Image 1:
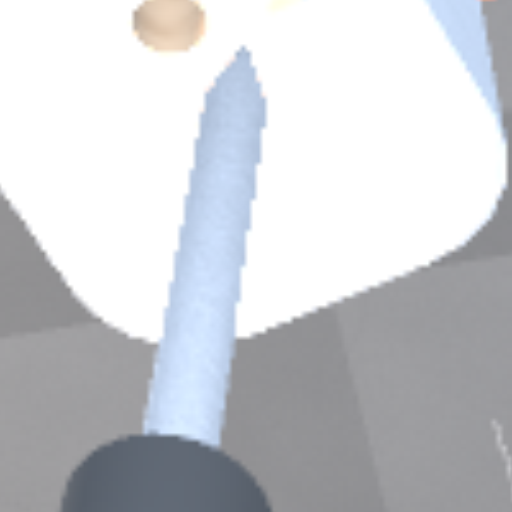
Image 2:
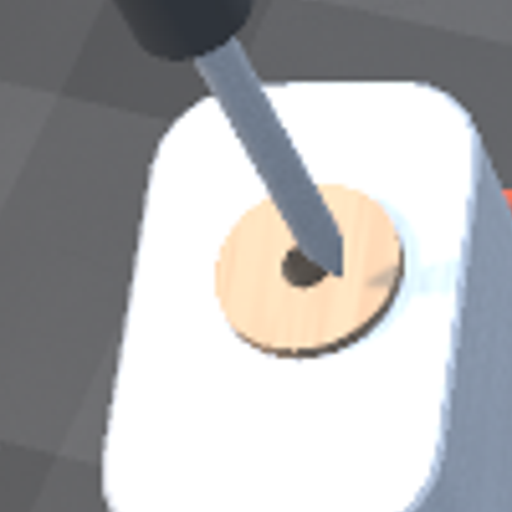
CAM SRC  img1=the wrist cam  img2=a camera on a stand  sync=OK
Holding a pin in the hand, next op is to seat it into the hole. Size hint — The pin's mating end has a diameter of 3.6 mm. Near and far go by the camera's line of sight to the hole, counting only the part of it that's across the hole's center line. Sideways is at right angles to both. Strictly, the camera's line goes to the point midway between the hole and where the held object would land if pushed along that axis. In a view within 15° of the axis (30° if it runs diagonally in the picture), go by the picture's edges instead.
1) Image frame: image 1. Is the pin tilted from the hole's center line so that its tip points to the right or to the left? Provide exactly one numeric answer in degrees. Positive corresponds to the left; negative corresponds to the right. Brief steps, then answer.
Tip at (244, 50)
30 mm back along its center line: (187, 397)
If it were straight, that would be at (266, 429)
The difference has a component of 77.3 px to the left
At about 21.09 px/mm, that's 77.3 / 21.09 = 3.7 mm
Its tail end leans asin(3.7 / 30) = 7° that way, so its tip points to the right
=> -7

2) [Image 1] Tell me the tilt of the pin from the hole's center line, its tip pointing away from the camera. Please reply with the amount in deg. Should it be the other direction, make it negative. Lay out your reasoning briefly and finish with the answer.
If it were straight, the pin would be seen about 36° from end-on
It's seen about 33° from end-on
Its tail end leans 36 - 33 = 3° nearer to the camera, so its tip points further from the camera
=> 3

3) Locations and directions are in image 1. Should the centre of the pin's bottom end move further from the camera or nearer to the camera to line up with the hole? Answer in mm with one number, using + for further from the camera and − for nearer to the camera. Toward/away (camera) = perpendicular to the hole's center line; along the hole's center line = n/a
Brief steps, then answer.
Image 1: tip at (244, 50), hole at (169, 23)
Image 2: tip at (339, 275), hole at (306, 264)
Let g be the gap along the axis, d the offset away from image 1's camera, and s the offset to the right in image 1
s ≈ 4.2 mm
In image 1 it looks 1.6 mm out along the axis: 0.58 g + 0.81 d - 0.02 s = 1.6
In image 2 it looks -2.0 mm out along the axis: 0.5 g - 0.47 d - 0.73 s = -2.0
Solving: g = 2.4 mm, d = 0.3 mm
=> -0.3

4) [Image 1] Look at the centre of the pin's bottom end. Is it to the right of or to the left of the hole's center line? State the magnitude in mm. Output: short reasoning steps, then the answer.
Tip at (244, 50), hole at (169, 23)
Gap along the axis ≈ 2.3 mm
Pushed straight in, it lands at (242, 26)
Its miss has a component of 73.1 px to the right
Scale that way ≈ 17.48 px/mm
Offset = 73.1 / 17.48 = 4.2 mm
=> 4.2 mm right
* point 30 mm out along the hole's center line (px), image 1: (177, 391)
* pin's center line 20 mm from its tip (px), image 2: (266, 141)
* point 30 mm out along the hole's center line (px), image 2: (217, 95)
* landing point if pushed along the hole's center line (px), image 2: (346, 287)

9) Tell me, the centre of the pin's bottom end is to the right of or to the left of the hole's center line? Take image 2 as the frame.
right

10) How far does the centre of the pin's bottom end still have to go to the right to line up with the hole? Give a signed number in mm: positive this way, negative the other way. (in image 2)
-2.0
